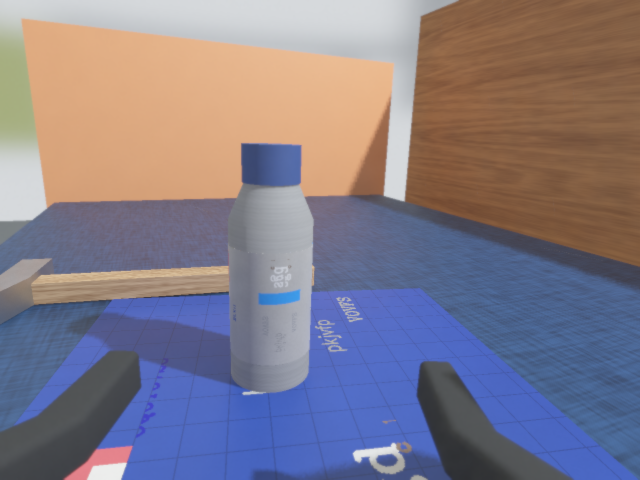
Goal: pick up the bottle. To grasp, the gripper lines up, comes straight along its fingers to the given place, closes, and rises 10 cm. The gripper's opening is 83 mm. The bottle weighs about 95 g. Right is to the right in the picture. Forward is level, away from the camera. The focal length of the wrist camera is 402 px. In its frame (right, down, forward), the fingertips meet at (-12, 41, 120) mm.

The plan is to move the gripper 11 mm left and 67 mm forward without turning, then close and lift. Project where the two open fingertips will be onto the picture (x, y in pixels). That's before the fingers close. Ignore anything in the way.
(180, 288) and (360, 295)

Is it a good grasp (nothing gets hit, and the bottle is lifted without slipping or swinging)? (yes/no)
no
